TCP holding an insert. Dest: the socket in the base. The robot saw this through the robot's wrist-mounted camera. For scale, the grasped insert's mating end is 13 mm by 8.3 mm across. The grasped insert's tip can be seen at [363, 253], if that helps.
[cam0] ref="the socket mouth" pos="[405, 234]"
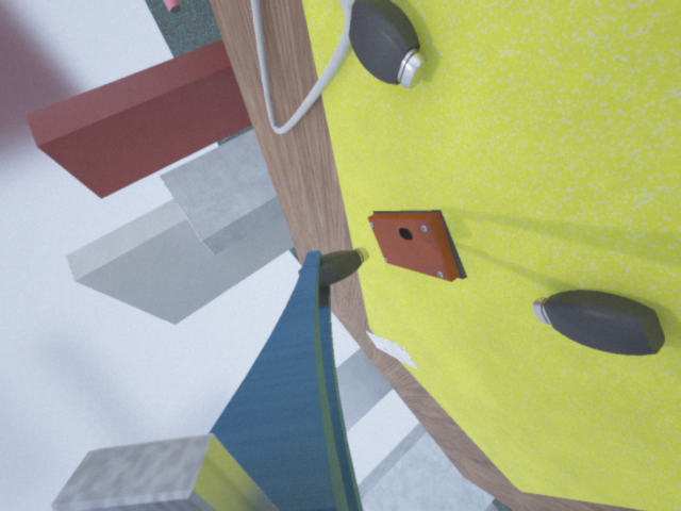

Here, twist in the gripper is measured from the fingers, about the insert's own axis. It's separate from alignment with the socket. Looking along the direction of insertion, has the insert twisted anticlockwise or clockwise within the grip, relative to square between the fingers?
anticlockwise
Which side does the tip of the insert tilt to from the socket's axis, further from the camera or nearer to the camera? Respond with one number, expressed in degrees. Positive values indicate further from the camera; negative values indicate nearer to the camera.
5
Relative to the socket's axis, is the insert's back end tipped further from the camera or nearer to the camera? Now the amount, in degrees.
nearer, 5 degrees
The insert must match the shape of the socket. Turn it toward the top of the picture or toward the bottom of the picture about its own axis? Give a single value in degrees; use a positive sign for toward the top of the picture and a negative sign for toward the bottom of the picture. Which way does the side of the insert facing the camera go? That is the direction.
-5
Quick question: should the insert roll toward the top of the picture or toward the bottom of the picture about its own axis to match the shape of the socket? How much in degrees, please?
down, 5 degrees
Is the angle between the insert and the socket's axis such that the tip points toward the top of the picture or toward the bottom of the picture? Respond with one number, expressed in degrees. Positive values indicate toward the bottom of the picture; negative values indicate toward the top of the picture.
7
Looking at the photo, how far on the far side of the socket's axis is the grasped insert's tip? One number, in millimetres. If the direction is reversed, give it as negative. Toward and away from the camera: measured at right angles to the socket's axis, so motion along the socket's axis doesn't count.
-13.8
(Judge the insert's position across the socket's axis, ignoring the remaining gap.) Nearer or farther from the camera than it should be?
nearer
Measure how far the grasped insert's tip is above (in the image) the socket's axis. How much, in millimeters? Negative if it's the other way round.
3.5
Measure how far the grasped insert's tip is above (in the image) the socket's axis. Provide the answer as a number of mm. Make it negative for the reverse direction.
3.5
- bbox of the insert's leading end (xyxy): [358, 247, 369, 259]
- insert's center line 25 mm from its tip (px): [325, 270]
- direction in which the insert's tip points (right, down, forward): [0.86, -0.36, 0.36]
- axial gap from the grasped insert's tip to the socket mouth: 37.7 mm
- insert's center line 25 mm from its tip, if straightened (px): [327, 275]
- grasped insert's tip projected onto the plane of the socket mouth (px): [412, 223]
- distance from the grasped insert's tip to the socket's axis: 14.2 mm
